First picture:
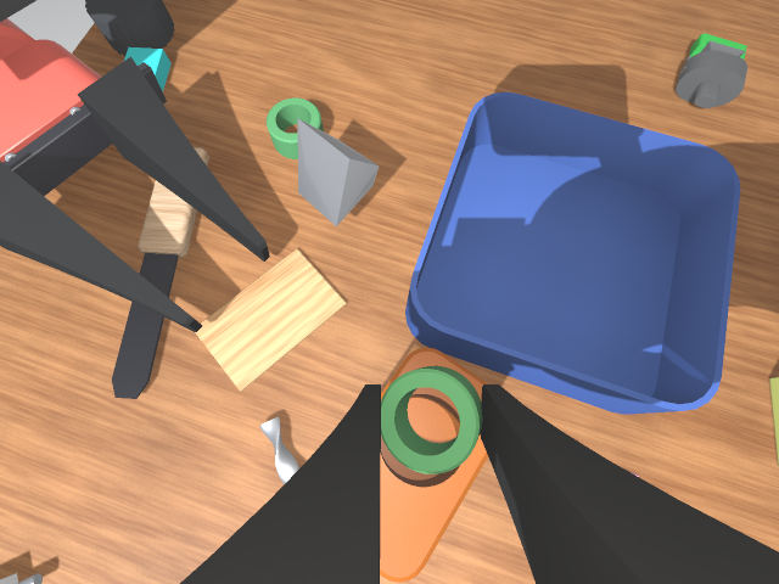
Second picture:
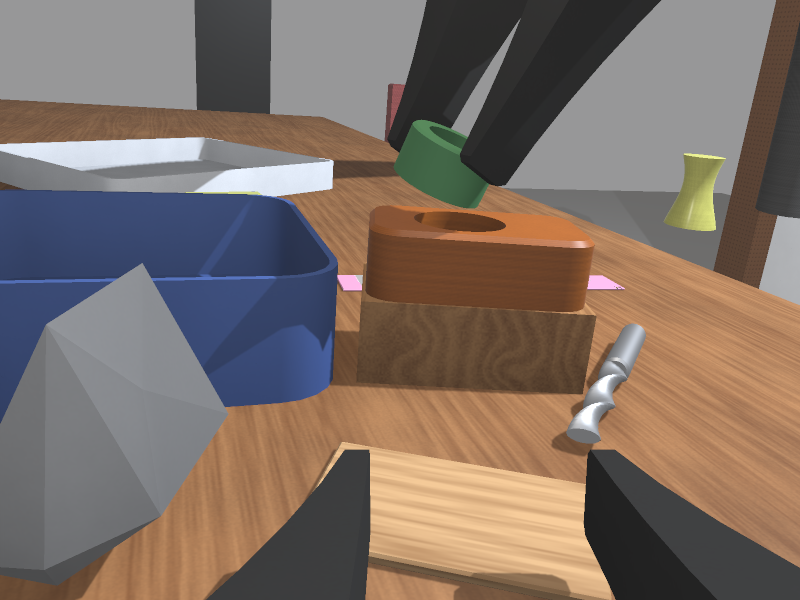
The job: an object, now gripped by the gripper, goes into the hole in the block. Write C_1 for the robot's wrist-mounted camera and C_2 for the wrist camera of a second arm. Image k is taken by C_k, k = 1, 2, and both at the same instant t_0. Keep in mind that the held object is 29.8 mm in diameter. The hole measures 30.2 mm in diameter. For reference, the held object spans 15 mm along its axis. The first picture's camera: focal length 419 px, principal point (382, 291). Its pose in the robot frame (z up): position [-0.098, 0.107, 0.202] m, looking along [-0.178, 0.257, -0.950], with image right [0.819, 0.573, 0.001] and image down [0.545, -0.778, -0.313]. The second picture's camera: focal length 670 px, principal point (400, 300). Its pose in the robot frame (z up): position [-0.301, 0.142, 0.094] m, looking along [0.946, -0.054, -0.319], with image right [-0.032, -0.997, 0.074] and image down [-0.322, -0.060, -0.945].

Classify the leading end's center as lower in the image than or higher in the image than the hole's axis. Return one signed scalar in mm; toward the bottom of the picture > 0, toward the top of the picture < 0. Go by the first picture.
-8.4
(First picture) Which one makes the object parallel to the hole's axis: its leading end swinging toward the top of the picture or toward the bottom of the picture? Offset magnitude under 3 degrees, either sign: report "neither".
Down
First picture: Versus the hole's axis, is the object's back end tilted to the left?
Yes
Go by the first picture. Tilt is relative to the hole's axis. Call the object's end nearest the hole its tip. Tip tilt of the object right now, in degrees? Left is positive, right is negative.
-18°
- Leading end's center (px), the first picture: (436, 412)
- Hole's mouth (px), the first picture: (422, 438)
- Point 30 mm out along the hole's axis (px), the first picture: (432, 441)
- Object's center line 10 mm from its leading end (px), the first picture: (430, 417)
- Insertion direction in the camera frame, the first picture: [0.00, 0.31, 0.95]
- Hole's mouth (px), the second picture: (459, 221)
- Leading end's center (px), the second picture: (436, 185)
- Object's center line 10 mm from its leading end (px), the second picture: (449, 156)
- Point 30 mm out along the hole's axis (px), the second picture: (469, 127)
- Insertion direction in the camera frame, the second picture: [-0.07, 0.94, 0.32]
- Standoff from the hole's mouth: 11.5 mm
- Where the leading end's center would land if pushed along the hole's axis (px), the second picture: (433, 220)
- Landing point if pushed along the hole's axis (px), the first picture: (432, 413)
